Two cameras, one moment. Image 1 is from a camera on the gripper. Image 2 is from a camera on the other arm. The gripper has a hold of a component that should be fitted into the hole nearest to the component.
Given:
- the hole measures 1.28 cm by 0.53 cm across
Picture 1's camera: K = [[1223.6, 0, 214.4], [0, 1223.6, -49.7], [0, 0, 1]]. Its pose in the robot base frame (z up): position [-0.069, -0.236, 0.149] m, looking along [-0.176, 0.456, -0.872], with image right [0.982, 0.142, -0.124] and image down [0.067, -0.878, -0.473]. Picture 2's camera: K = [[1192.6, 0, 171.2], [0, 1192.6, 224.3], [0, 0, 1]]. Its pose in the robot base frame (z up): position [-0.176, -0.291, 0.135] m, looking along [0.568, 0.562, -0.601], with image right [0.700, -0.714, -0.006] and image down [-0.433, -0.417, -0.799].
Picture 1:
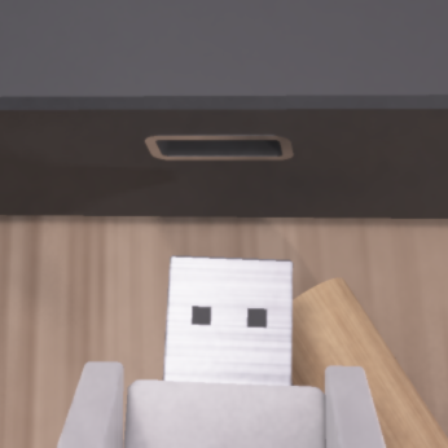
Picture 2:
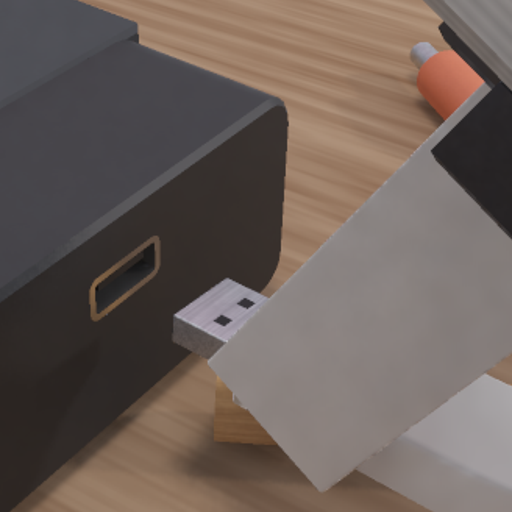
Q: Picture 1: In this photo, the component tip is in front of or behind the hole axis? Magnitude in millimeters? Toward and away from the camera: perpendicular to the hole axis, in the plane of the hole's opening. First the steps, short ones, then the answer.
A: Picture 1: tip at (231, 262), hole at (219, 147)
Picture 2: tip at (199, 308), hole at (125, 277)
Let g be the gap along the axis, d the offset away from picture 1's camera, and s the offset to the right in picture 1
s ≈ 1.7 mm
In picture 1 it looks 11.2 mm out along the axis: 0.95 g + 0.33 d = 11.2
In picture 2 it looks -0.9 mm across the axis (down is positive): 0.76 d - 0.65 s = -0.9
Solving: g = 11.7 mm, d = 0.3 mm
So: 0.3 mm behind
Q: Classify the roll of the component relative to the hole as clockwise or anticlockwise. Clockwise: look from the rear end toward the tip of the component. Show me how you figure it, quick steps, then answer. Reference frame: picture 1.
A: Across its tip, its midline runs from (170, 260) to (292, 265)
Matched to the hole, that would run from (171, 262) to (292, 263)
So it's rolled about 6° clockwise
So: Clockwise
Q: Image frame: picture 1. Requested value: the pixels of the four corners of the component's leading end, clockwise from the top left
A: (169, 254), (293, 259), (291, 270), (171, 266)
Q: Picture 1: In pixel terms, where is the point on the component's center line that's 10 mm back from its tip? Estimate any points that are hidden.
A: (227, 368)
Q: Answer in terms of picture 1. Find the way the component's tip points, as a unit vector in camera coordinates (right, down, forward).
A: [0.04, -0.88, 0.48]
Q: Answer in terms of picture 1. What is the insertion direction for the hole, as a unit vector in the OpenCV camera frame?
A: [0.04, -0.88, 0.47]
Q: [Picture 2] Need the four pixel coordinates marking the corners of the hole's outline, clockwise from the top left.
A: (94, 286), (154, 240), (155, 269), (96, 315)
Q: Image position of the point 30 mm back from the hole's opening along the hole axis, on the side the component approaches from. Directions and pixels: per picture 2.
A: (305, 371)
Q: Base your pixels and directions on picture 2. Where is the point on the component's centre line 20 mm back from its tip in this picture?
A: (323, 371)
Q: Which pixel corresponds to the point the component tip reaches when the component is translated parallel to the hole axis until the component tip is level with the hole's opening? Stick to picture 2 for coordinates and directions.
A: (133, 274)
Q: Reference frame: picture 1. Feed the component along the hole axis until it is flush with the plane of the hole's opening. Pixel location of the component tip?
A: (235, 149)
